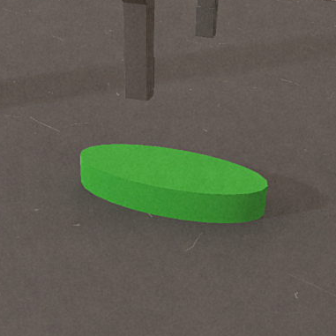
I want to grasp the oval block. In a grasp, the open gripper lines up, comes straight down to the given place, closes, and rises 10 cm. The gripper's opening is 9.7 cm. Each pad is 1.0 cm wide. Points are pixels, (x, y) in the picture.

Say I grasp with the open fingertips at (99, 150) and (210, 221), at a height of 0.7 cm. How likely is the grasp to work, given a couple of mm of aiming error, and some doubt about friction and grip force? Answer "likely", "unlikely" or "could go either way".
could go either way
